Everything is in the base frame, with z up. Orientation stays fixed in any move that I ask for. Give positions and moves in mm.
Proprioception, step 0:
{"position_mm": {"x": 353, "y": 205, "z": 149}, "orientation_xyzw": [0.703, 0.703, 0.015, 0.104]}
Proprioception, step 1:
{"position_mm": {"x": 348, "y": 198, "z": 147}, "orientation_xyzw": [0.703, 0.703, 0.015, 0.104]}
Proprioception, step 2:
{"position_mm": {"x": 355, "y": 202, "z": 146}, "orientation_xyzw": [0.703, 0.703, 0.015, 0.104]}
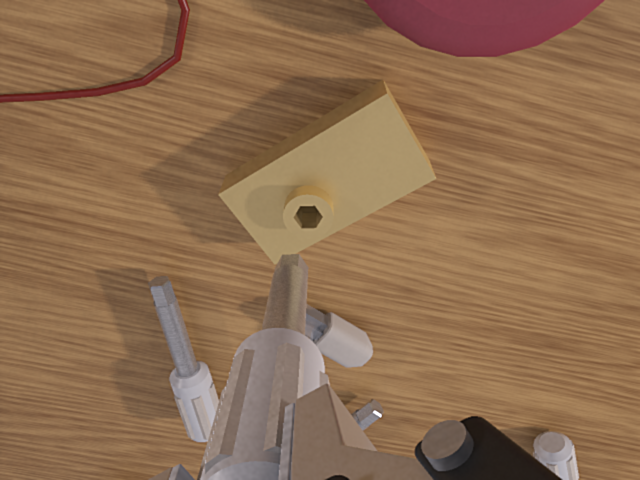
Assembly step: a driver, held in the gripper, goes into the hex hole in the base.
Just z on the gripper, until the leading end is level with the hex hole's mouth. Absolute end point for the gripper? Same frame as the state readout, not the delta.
{"x": 355, "y": 202, "z": 106}
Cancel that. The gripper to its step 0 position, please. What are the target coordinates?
{"x": 353, "y": 205, "z": 149}
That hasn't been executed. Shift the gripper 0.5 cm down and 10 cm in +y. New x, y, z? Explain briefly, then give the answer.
Now at {"x": 355, "y": 202, "z": 146}
Move by {"x": 0, "y": 100, "z": -5}
x: 355 + 0 = 355
y: 202 + 100 = 302
z: 146 - 5 = 141
Answer: {"x": 355, "y": 302, "z": 141}
